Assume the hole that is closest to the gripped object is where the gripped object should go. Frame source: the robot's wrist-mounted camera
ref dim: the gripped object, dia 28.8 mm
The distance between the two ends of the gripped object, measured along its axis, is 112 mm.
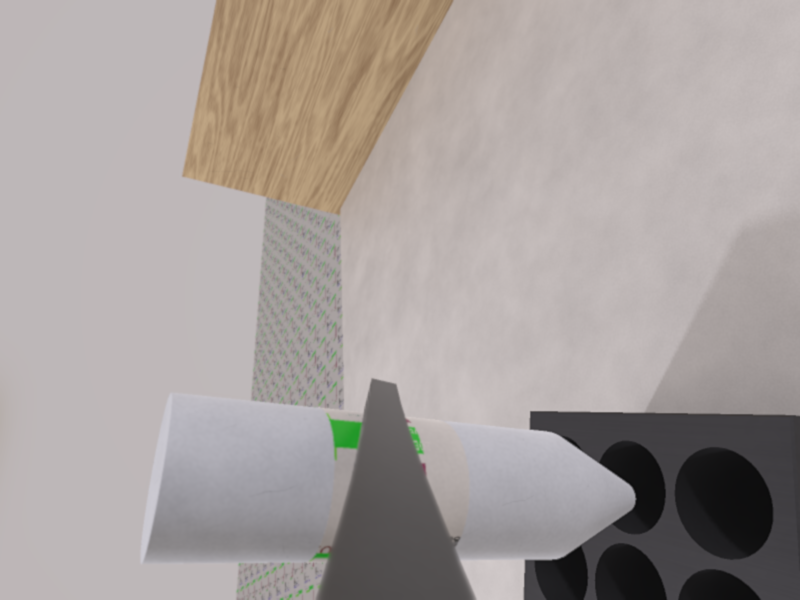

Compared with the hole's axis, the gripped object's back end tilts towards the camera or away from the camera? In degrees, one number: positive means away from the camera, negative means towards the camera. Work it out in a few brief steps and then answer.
If it were straight, the gripped object would be seen about 44° from end-on
It's seen about 43° from end-on
Its back end leans 44 - 43 = 1° towards the camera, so its tip points away from the camera
So: -1
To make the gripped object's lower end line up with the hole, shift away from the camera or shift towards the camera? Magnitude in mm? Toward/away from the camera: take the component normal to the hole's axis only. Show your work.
Tip at (624, 496), hole at (719, 501)
Gap along the axis ≈ 36.4 mm
Pushed straight in, it lands at (719, 501)
Its miss has a component of 0.1 px towards the camera
Scale that way ≈ 3.25 px/mm
Offset = 0.1 / 3.25 = 0.0 mm
So: 0.0 mm
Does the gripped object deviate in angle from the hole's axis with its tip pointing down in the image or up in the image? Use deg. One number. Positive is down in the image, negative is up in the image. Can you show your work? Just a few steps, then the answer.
Tip at (624, 496)
50 mm back along its center line: (458, 488)
If it were straight, that would be at (456, 489)
The difference has a component of 0.5 px up in the image
At about 4.74 px/mm, that's 0.5 / 4.74 = 0.1 mm
Its back end leans asin(0.1 / 50) = 0° that way
So: 0
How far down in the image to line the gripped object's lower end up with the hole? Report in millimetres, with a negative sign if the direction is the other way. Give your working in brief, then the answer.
Tip at (624, 496), hole at (719, 501)
Gap along the axis ≈ 36.4 mm
Pushed straight in, it lands at (719, 501)
Its miss has a component of 0.2 px up in the image
Scale that way ≈ 3.78 px/mm
Offset = 0.2 / 3.78 = 0.1 mm
So: 0.1
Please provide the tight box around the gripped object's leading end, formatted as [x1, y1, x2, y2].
[613, 482, 635, 511]
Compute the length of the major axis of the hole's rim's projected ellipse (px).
117 px
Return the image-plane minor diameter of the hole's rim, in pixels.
93 px
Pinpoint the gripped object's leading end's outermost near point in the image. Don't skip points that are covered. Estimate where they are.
(635, 497)
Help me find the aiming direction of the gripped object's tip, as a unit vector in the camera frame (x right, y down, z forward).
[0.90, 0.18, 0.40]
